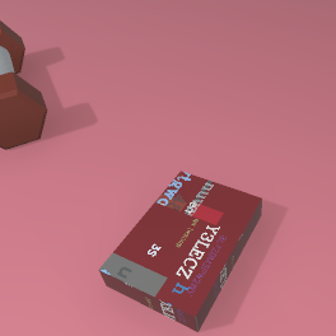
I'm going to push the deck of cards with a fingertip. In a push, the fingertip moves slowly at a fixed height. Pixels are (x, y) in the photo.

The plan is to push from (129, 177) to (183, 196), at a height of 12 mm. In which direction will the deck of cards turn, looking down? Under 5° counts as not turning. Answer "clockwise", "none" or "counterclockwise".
clockwise
